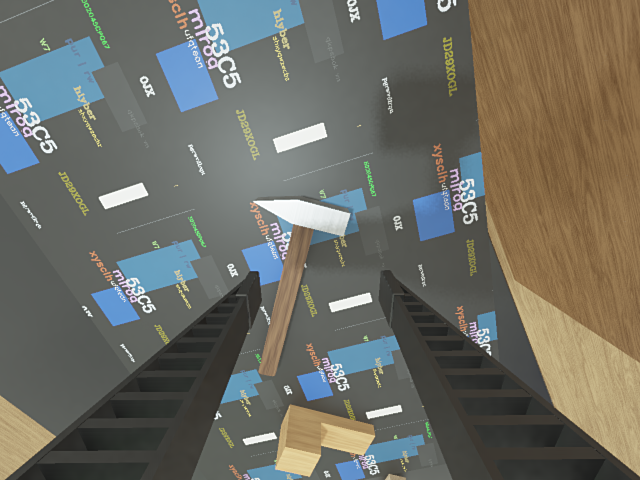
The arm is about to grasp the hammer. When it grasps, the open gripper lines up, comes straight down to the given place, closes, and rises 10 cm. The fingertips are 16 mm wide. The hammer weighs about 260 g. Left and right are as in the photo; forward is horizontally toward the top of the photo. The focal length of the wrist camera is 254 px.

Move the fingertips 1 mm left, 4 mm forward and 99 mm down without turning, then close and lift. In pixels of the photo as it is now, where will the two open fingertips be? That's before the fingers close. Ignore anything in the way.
(282, 228) and (353, 227)

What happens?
It's held firmly, and lifts cleanly.

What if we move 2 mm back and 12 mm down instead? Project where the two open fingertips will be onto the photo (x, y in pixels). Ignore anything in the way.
(265, 280) and (374, 279)

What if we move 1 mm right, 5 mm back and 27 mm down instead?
(271, 272) and (371, 271)

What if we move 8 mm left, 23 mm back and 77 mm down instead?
(272, 265) and (348, 264)

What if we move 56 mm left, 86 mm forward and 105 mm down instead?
(212, 131) and (291, 131)
